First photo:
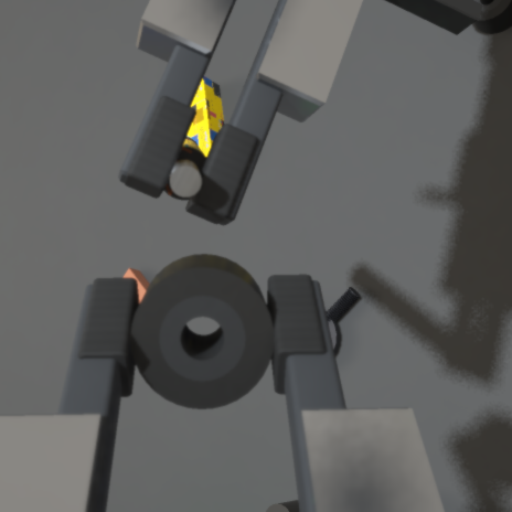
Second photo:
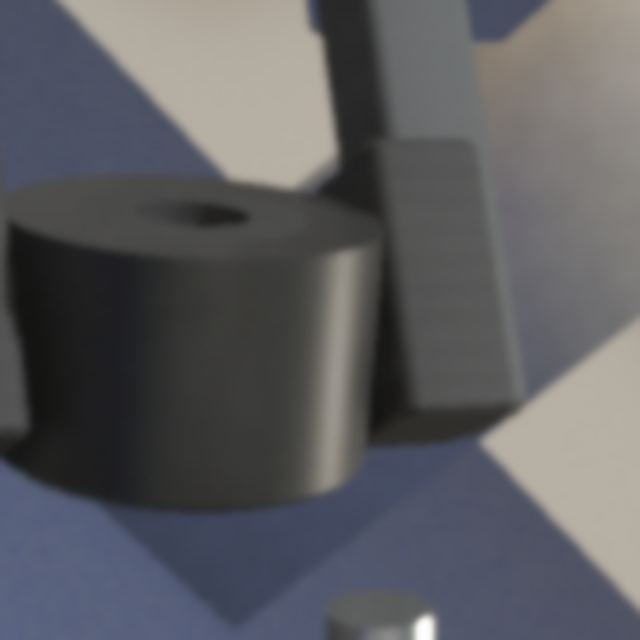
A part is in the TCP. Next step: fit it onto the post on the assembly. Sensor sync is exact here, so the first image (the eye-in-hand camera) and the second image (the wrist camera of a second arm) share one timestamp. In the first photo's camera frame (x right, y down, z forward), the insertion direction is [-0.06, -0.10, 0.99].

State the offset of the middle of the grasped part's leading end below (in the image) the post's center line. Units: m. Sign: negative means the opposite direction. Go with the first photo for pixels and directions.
+0.033

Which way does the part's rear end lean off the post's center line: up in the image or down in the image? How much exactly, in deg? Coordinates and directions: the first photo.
3° up

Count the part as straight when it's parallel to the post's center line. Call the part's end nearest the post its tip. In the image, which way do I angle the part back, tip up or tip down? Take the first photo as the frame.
Tip up

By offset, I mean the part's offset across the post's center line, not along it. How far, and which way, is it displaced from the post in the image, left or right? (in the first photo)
4 mm right

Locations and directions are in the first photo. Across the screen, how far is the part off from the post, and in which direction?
4 mm to the right

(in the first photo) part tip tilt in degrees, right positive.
3

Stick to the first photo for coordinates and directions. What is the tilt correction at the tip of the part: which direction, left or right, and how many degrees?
Left, 3°

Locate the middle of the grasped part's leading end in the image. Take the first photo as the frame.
[203, 315]

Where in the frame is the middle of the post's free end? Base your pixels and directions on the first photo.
[185, 181]

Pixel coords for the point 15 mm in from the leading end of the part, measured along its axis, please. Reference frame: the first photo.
[202, 332]

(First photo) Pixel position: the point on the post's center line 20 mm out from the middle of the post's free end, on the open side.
[186, 190]

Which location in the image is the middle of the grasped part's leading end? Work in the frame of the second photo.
[177, 451]

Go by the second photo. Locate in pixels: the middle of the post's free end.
[379, 608]

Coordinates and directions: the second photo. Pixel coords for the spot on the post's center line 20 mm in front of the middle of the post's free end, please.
[382, 333]

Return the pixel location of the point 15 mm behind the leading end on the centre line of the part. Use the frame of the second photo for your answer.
[188, 277]

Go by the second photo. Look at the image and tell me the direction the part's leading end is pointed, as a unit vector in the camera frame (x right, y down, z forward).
[-0.09, 0.96, 0.27]

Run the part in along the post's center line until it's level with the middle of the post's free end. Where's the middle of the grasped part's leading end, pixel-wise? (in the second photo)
[178, 485]

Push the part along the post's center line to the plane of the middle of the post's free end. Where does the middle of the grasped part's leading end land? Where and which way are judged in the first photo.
[203, 312]
